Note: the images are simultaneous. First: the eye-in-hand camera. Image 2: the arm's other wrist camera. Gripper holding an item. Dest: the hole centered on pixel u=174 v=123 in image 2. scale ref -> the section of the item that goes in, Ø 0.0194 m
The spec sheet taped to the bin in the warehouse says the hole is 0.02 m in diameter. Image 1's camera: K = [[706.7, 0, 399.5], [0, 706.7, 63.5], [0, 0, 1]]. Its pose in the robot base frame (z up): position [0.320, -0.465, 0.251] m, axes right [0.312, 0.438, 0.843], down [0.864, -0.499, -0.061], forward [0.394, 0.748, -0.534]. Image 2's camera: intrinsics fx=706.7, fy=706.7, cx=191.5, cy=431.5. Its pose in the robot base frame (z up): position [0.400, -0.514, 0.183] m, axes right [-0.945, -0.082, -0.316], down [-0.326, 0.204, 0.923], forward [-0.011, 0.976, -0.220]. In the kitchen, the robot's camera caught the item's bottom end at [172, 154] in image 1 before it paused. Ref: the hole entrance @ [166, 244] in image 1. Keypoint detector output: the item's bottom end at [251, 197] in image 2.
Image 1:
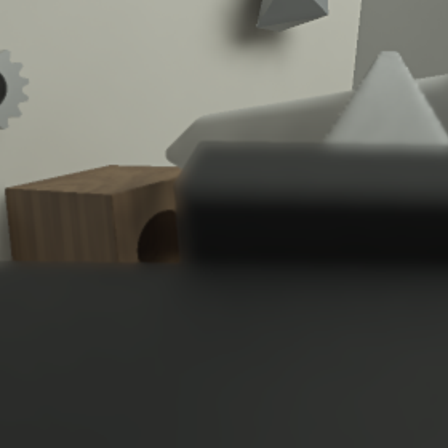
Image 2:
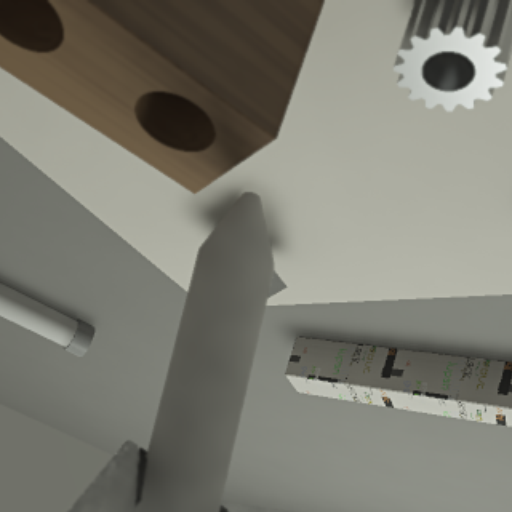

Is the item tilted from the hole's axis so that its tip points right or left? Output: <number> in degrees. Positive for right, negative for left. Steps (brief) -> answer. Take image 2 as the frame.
Tip at [251, 197]
50 mm back along its center line: [206, 383]
If it were straight, that would be at [188, 377]
The difference has a component of 19.6 px right
At about 4.2 px/mm, that's 19.6 / 4.2 = 4.7 mm
Its back end leans asin(4.7 / 50) = 5° that way, so its tip points left
Answer: -5

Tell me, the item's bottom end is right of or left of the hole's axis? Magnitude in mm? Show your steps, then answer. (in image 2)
Tip at [251, 197], hole at [174, 123]
Gap along the axis ≈ 3.1 mm
Pushed straight in, it lands at [254, 187]
Its miss has a component of 97.0 px right
Scale that way ≈ 4.14 px/mm
Offset = 97.0 / 4.14 = 23.4 mm
Answer: Right, 23.4 mm

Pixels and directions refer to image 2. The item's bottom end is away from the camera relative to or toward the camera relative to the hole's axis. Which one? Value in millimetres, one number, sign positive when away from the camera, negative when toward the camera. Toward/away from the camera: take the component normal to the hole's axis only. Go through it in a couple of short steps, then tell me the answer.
Image 2: tip at [251, 197], hole at [174, 123]
Image 1: tip at [172, 154], hole at [166, 244]
Let g be the gap along the axis, d the offset away from image 2's camera, and s the offset to the right in image 2
s ≈ 23.4 mm
In image 2 it looks 8.1 mm out along the axis: 0.83 g + 0.56 d - 0.04 s = 8.1
In image 1 it looks -25.3 mm across the axis (down is positive): -0.67 d - 0.75 s = -25.3
Solving: g = 3.1 mm, d = 11.6 mm
Answer: 11.6

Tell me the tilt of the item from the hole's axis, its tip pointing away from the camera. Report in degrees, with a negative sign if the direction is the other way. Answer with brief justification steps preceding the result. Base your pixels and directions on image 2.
Tip at [251, 197]
50 mm back along its center line: [206, 383]
If it were straight, that would be at [188, 377]
The difference has a component of 0.8 px away from the camera
At about 1.27 px/mm, that's 0.8 / 1.27 = 0.6 mm
Its back end leans asin(0.6 / 50) = 1° that way, so its tip points toward the camera
Answer: -1
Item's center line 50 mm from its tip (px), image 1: [299, 137]
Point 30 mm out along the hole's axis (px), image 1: [240, 253]
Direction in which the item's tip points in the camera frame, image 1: [-0.82, 0.15, 0.55]
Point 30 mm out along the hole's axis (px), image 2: [131, 233]
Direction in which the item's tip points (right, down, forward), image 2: [0.23, -0.95, 0.20]
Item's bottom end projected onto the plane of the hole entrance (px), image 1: [165, 153]

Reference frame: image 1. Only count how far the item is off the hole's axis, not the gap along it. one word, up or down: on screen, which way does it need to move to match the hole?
down

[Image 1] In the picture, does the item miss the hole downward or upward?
It misses upward in the picture.
